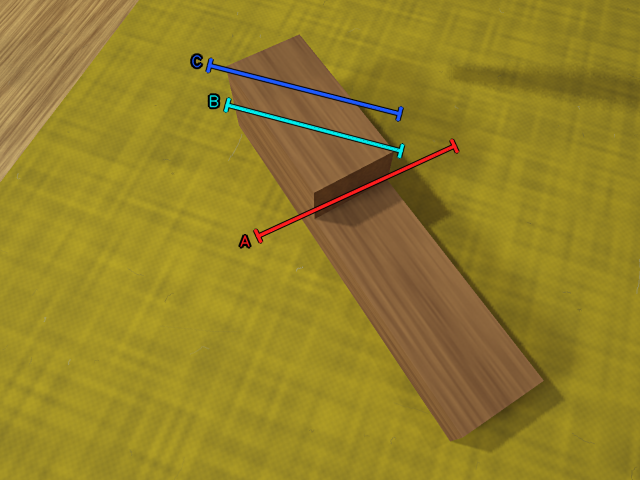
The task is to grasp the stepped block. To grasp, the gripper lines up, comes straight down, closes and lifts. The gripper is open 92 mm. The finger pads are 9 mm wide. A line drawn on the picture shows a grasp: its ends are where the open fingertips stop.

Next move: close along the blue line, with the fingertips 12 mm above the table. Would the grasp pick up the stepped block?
No.

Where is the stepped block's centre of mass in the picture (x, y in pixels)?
[346, 196]
